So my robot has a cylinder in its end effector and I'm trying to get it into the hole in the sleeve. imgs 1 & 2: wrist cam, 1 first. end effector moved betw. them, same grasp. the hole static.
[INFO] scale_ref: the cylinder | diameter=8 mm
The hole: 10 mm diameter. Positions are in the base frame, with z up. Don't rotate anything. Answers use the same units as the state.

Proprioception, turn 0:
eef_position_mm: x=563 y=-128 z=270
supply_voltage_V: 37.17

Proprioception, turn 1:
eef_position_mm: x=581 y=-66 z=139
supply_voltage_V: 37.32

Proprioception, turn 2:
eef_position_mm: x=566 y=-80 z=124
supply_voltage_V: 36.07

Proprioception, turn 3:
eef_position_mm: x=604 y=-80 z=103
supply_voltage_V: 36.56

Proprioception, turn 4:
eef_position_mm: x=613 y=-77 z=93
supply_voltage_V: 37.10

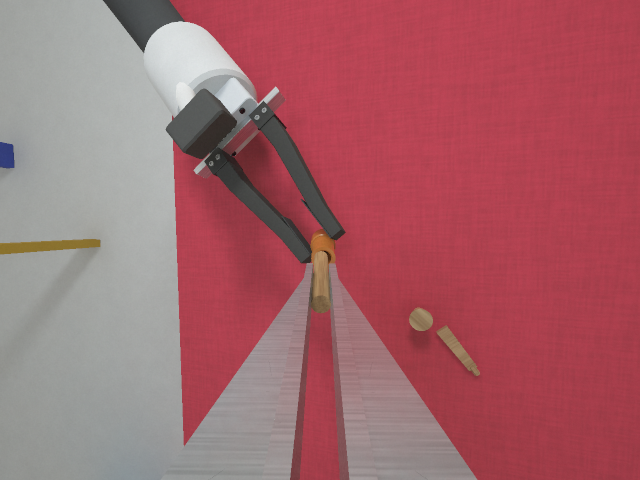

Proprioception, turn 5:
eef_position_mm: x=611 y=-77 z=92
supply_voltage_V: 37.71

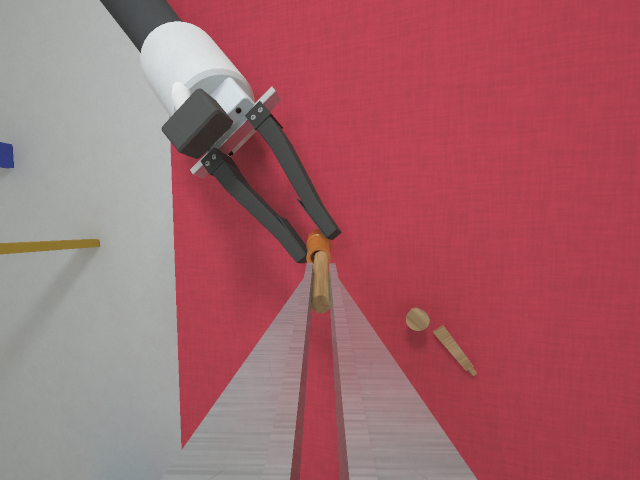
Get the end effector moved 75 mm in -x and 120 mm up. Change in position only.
x=-75 y=0 z=120
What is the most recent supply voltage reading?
37.71 V
